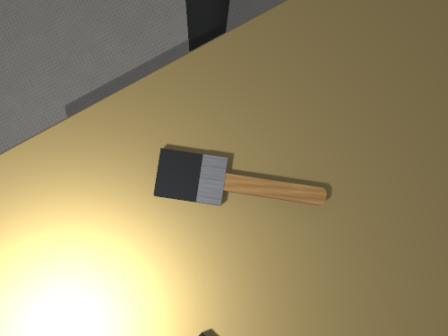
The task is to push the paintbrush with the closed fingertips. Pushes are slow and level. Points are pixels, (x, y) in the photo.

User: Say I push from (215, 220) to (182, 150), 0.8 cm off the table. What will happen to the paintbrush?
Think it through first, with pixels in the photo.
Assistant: In the photo, it goes mostly up.
The center of mass is at (222, 182).
The push's line passes left of the center of mass.
Pushing up, left of the center of mass, turns it clockwise.
Answer: It slides, and turns clockwise by about 25° (seen from above).
